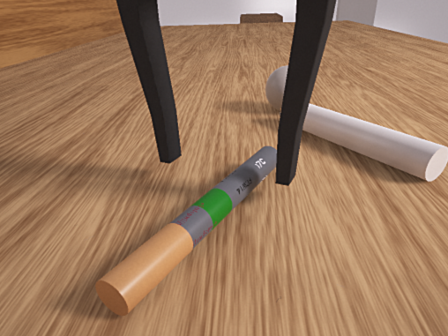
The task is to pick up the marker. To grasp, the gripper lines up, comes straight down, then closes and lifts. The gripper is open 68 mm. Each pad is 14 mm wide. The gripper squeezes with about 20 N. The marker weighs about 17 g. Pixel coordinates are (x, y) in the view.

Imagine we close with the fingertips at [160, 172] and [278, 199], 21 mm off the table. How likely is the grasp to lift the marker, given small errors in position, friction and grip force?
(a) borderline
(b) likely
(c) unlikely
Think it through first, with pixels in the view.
Way in: clear.
Between the pads: nothing. They close 4 mm short of it.
Answer: c
